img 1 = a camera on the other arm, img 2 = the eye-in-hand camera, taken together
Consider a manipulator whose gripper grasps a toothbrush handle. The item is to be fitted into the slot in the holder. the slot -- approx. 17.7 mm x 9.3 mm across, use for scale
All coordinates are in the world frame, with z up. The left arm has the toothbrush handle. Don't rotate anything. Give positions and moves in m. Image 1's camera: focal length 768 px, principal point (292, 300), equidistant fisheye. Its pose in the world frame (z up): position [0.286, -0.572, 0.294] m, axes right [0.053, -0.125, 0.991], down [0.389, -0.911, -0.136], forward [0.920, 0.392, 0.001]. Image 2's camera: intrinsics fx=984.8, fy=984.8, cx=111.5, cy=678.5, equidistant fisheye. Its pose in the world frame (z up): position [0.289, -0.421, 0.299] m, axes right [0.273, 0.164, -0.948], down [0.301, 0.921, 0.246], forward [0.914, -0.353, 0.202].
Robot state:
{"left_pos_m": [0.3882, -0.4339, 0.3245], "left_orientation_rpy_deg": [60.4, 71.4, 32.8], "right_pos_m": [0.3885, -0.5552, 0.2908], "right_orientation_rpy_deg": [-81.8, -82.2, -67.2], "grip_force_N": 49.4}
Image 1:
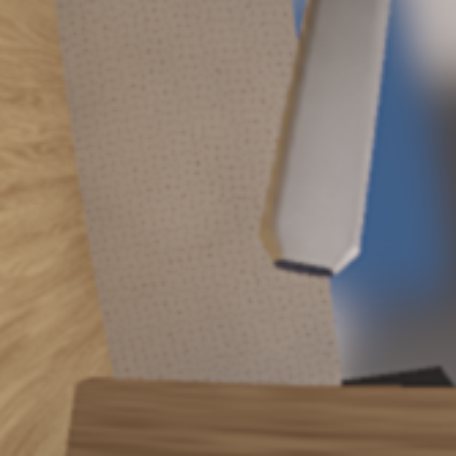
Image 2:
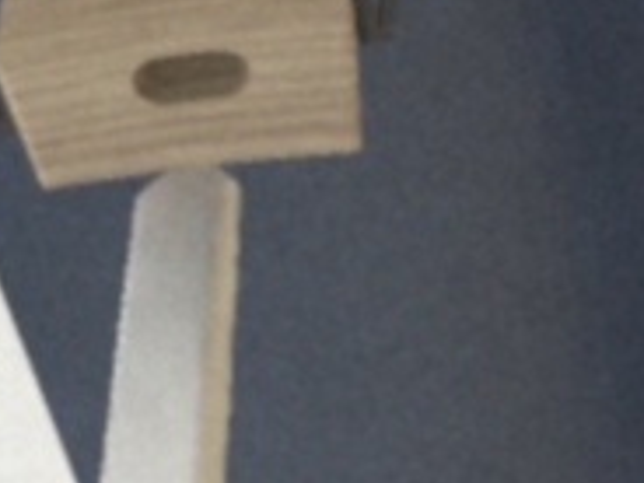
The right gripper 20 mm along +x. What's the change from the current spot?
[0.0200, 0.0000, 0.0000]
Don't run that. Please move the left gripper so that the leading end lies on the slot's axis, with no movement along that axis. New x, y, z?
[0.3855, -0.4336, 0.3230]
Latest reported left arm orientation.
[60.4, 71.4, 32.8]
